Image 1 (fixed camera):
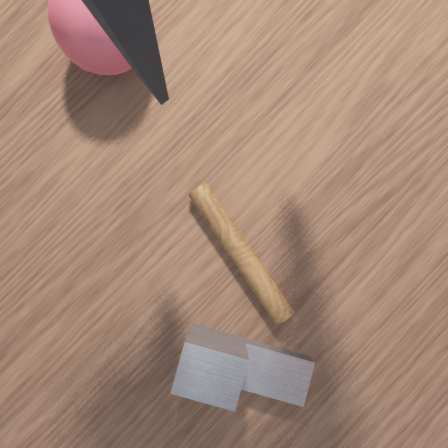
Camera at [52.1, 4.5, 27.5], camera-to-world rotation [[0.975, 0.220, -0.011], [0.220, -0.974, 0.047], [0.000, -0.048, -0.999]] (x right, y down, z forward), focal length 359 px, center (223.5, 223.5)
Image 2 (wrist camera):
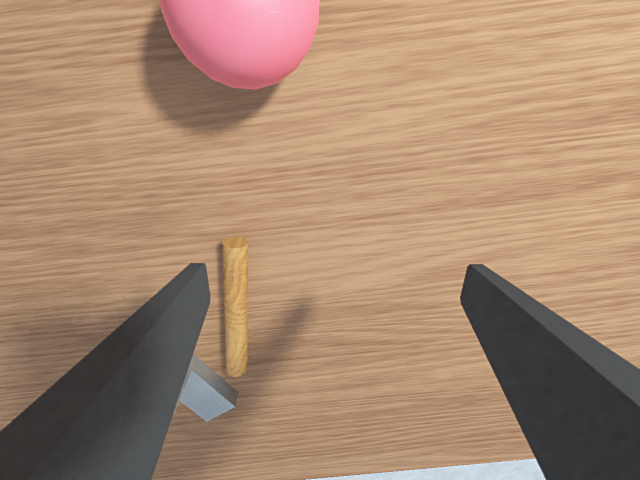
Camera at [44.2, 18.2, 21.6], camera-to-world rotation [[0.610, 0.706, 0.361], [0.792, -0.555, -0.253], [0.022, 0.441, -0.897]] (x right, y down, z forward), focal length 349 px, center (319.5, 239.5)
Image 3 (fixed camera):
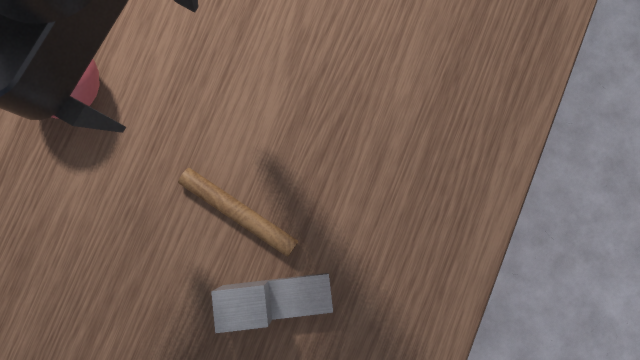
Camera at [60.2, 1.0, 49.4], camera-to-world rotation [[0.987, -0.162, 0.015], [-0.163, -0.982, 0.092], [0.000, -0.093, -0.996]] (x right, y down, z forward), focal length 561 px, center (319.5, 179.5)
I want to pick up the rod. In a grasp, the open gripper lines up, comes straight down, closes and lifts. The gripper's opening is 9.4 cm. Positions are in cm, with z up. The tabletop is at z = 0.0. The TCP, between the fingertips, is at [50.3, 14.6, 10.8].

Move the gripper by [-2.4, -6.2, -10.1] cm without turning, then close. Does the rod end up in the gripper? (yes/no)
no

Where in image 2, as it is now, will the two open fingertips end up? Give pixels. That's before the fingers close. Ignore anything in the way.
[155, 221] and [301, 222]

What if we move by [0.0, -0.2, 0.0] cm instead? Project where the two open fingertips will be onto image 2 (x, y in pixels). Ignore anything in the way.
[203, 284] and [457, 285]

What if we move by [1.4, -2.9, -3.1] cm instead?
[204, 295] and [399, 296]
